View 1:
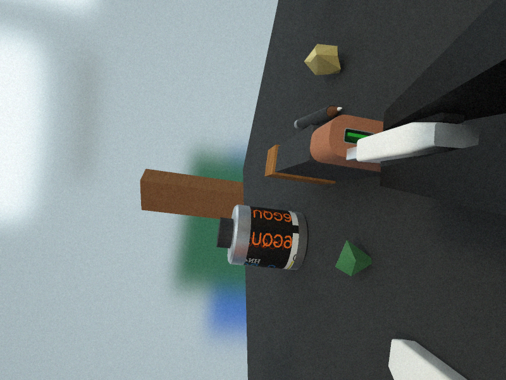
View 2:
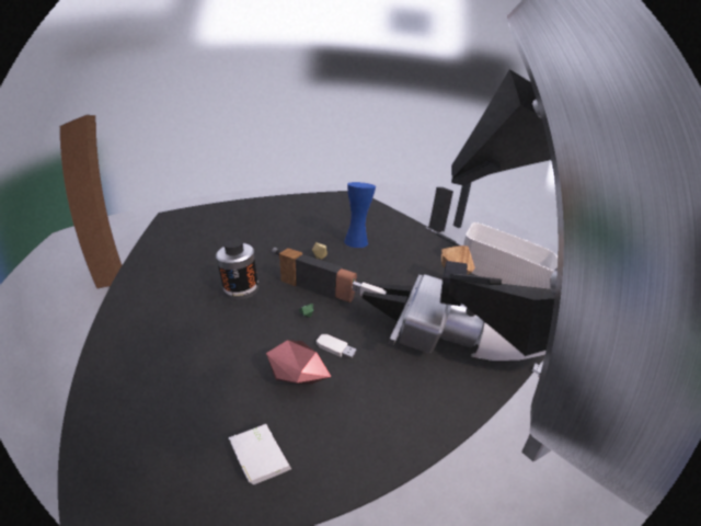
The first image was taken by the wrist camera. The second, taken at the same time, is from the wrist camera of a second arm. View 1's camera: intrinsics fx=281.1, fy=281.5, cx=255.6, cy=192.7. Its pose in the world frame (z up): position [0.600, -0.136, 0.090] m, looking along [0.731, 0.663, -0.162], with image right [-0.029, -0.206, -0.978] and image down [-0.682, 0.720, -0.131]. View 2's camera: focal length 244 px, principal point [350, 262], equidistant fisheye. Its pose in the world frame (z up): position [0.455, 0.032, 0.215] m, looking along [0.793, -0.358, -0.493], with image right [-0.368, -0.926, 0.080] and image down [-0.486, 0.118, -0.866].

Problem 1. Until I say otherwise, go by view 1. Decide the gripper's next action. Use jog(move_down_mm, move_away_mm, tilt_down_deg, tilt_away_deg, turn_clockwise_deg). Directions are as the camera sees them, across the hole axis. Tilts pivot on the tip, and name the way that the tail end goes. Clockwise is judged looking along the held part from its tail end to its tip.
jog(-7.0, 3.5, -1, 1, 5)

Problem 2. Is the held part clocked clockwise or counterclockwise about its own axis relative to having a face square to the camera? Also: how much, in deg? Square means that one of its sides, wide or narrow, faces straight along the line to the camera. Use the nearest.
clockwise, 15°
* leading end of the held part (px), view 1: [360, 155]
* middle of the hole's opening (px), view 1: [359, 137]
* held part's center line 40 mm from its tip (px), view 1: [443, 138]
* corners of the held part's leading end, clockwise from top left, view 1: [346, 148], [374, 151], [374, 162], [345, 160]
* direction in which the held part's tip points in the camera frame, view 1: [-0.16, -0.02, 0.99]
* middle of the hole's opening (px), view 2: [353, 282]
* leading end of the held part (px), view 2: [353, 286]
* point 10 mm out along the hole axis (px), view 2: [360, 284]
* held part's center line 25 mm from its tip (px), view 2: [370, 292]
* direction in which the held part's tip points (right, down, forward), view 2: [-0.89, -0.28, 0.35]
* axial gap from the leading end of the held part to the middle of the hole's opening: 2.9 mm
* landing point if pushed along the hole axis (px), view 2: [351, 285]
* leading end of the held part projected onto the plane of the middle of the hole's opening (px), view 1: [356, 156]

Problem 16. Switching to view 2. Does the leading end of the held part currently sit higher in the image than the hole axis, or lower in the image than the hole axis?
lower

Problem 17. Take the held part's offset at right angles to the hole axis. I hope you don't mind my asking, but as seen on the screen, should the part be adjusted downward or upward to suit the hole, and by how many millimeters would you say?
Upward, 4.4 mm
